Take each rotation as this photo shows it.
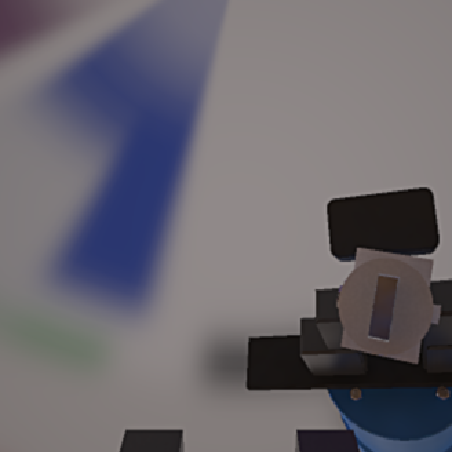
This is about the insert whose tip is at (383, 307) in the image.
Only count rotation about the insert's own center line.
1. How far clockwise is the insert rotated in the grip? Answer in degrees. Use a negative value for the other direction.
15
